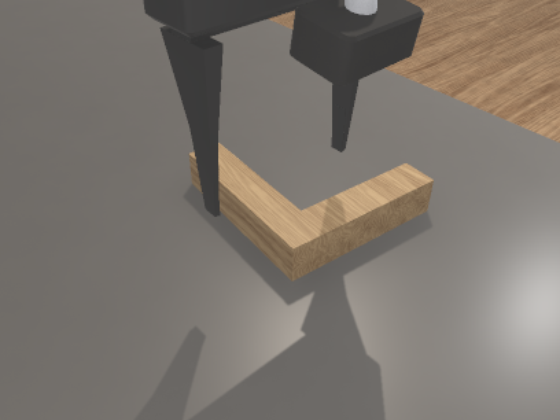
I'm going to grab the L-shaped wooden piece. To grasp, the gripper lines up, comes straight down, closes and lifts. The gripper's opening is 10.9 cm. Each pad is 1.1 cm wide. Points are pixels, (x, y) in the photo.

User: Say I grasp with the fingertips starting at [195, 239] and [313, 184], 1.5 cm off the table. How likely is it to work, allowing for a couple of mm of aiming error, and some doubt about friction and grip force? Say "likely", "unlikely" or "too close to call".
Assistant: likely
